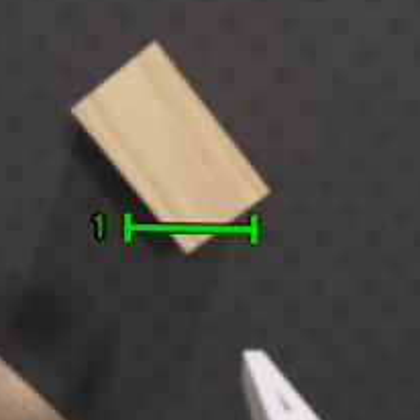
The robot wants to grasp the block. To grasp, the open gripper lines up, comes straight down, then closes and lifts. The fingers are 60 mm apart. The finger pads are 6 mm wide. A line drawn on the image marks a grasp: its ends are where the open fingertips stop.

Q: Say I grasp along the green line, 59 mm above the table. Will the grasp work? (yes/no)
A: no
